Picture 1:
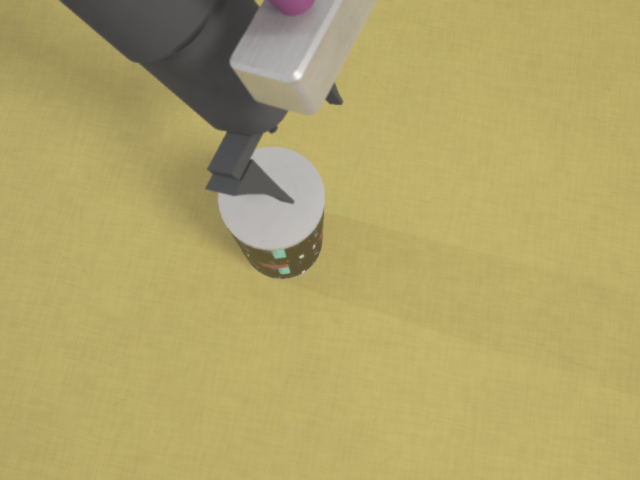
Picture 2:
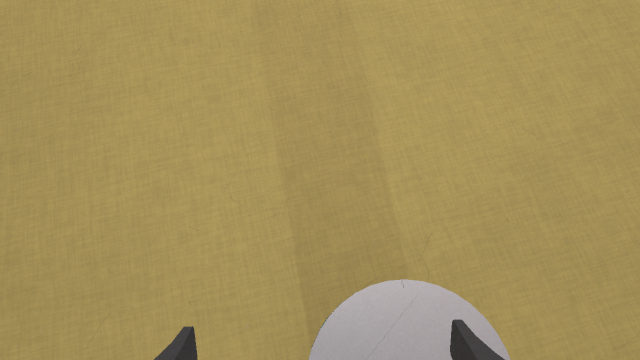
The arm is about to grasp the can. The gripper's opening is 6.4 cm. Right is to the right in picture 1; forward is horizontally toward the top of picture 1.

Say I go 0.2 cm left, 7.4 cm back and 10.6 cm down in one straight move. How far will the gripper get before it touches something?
About 3.6 cm
